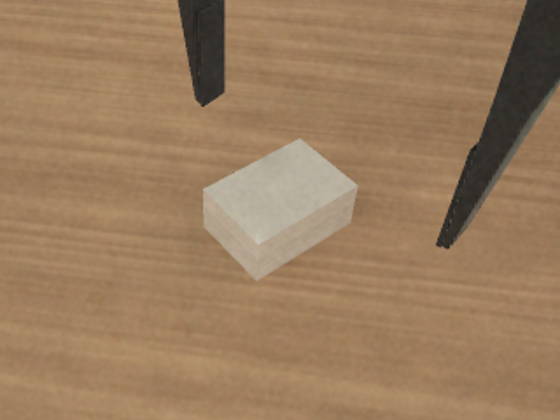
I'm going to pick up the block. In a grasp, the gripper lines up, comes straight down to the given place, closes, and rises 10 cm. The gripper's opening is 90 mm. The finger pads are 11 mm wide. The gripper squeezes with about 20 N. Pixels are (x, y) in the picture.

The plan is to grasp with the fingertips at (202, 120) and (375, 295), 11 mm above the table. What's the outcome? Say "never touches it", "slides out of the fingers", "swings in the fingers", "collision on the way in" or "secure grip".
secure grip
